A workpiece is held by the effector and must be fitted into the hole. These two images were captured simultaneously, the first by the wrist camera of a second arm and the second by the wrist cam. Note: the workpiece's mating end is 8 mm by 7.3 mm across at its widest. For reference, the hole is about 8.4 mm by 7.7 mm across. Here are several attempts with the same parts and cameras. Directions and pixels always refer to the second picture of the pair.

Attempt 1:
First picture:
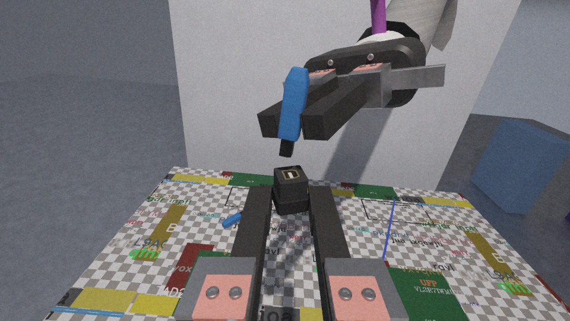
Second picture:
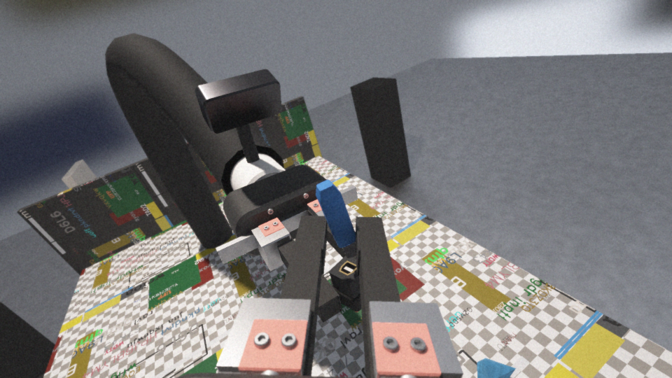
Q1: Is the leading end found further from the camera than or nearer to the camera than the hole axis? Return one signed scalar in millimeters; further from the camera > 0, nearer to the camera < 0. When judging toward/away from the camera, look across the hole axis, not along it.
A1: -2
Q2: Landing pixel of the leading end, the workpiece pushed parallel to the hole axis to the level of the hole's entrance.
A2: (355, 268)
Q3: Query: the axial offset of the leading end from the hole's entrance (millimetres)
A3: 12 mm

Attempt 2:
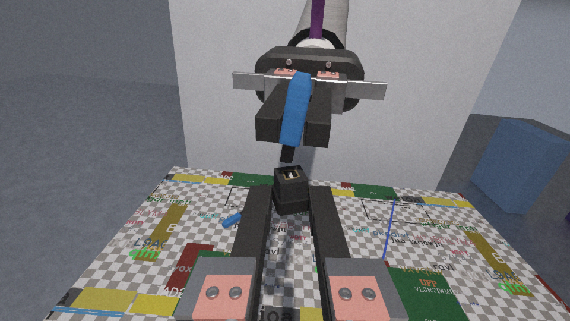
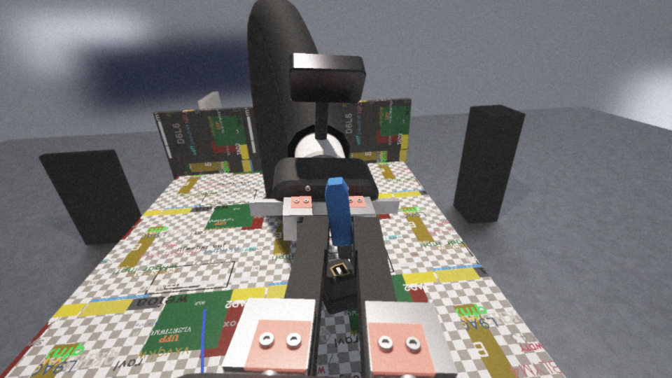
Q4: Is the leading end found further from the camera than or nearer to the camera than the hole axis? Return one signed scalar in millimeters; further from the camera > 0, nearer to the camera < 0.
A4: +1
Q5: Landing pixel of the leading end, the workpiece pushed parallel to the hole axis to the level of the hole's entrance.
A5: (344, 268)
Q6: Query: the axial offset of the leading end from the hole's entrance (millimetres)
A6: 11 mm

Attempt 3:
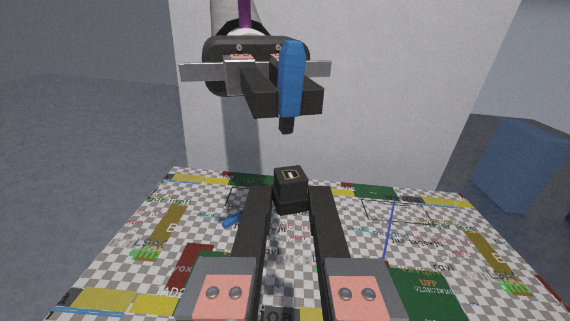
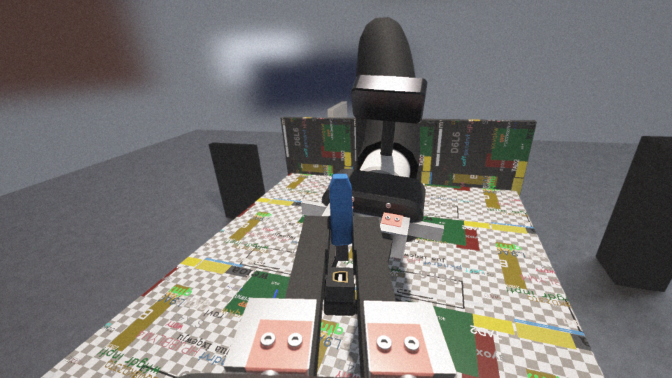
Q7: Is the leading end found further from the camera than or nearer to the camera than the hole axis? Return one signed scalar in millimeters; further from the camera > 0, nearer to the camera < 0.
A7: -11
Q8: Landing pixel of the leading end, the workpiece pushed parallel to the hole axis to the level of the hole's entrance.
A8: (341, 289)
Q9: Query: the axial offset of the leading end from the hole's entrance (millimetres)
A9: 24 mm

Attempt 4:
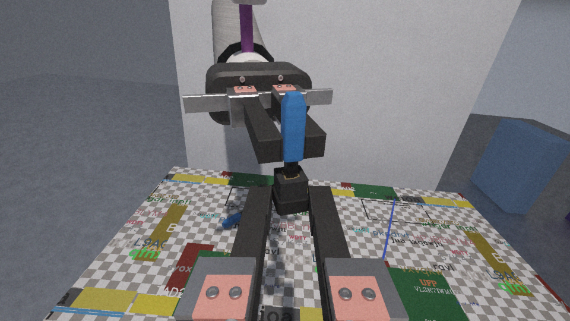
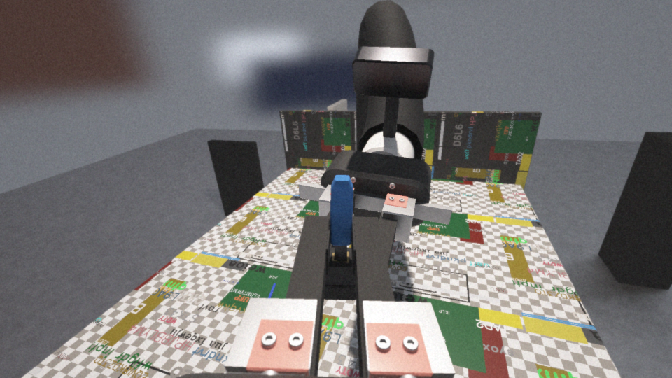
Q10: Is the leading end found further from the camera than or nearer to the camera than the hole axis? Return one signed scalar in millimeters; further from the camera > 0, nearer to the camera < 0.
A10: 0
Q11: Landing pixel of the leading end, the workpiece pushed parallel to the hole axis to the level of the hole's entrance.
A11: (340, 256)
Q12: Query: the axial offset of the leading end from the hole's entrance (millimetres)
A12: 0 mm

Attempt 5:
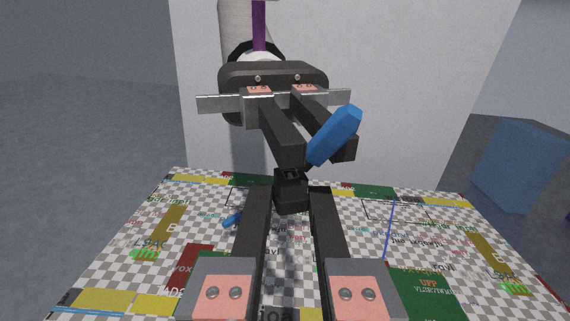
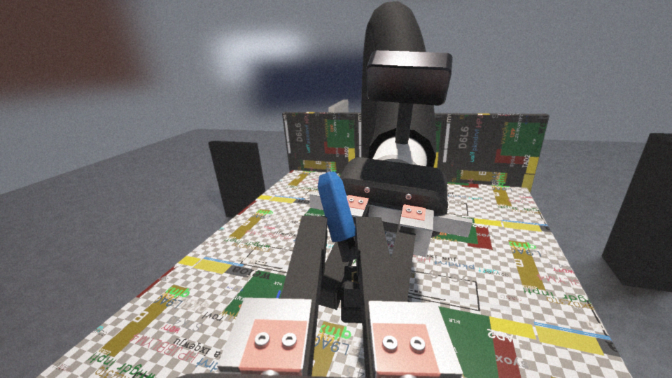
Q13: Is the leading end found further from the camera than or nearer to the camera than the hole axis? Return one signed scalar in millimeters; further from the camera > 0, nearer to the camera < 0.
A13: +4
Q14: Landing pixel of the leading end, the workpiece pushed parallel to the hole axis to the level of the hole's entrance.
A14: (350, 271)
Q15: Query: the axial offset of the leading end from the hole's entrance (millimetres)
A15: 8 mm
